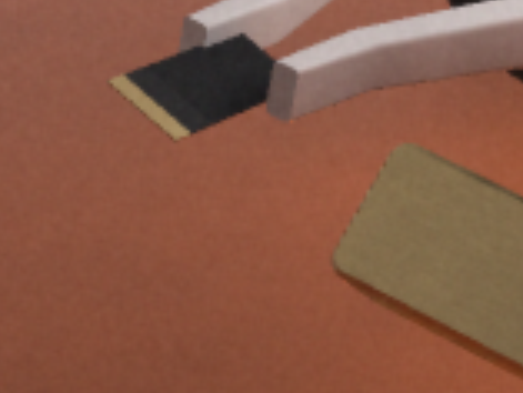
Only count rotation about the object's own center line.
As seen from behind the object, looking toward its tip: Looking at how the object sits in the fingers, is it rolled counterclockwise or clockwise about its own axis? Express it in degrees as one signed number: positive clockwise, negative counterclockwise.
-15.2
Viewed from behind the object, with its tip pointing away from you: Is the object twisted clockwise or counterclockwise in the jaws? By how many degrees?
counterclockwise, 15.2°
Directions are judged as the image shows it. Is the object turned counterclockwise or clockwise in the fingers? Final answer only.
clockwise
